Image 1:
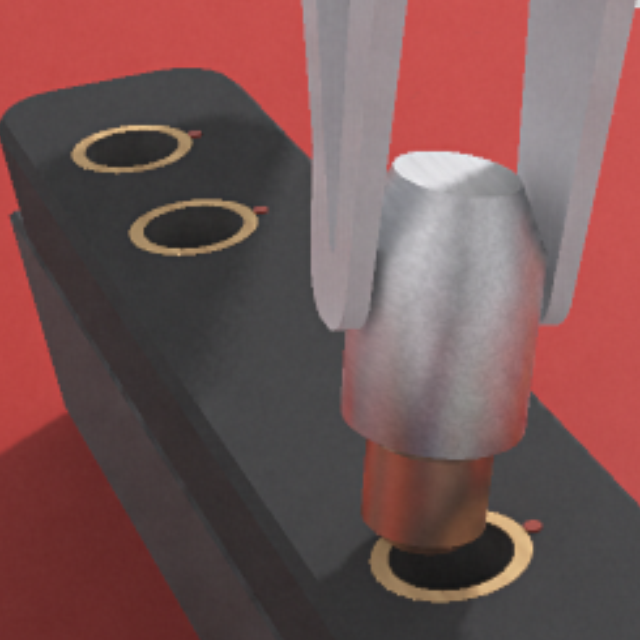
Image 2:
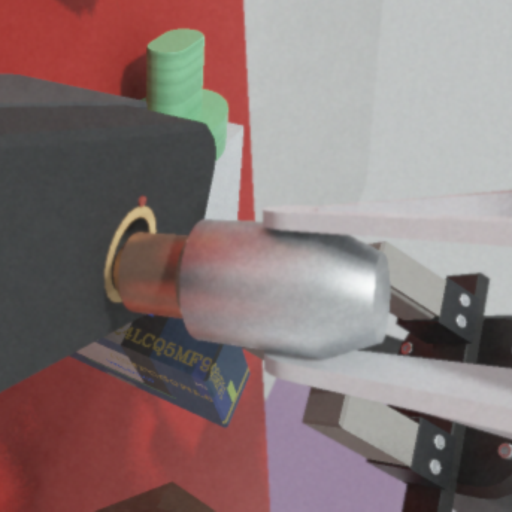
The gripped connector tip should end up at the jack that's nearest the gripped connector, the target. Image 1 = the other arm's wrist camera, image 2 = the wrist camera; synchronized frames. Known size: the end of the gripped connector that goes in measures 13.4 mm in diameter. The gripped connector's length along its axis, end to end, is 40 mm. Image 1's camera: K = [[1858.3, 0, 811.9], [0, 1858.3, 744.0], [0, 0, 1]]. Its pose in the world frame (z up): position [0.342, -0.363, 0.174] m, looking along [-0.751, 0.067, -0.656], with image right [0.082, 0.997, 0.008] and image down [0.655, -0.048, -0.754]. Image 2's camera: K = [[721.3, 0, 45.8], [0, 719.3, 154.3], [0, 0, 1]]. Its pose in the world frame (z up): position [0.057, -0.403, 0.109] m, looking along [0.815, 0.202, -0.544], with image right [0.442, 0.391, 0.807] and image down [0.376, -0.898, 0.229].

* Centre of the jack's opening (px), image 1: (451, 553)
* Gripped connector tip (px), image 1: (422, 533)
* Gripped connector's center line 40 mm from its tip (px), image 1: (458, 174)
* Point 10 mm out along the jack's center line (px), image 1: (440, 475)
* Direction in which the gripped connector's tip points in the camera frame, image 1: [-0.20, 0.81, 0.55]
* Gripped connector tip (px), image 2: (127, 270)
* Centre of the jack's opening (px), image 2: (131, 254)
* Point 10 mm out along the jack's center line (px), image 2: (183, 272)
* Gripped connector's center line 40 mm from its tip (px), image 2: (381, 297)
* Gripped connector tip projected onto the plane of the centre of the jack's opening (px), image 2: (120, 268)
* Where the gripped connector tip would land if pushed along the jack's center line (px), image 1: (423, 543)

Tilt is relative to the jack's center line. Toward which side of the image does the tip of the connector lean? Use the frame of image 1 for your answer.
Left

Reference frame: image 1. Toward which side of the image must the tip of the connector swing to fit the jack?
Right

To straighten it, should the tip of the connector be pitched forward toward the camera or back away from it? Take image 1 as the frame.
The tip should be pitched back away from the camera.

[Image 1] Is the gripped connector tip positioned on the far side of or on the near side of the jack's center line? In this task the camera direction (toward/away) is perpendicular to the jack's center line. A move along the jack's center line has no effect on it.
Far side

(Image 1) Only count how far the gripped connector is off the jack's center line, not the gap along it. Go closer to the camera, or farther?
Closer.

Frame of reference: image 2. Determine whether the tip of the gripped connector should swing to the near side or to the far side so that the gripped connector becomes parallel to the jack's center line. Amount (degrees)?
Near side, 5 degrees

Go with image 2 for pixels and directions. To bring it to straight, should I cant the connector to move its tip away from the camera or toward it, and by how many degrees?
Tip toward the camera, 5°
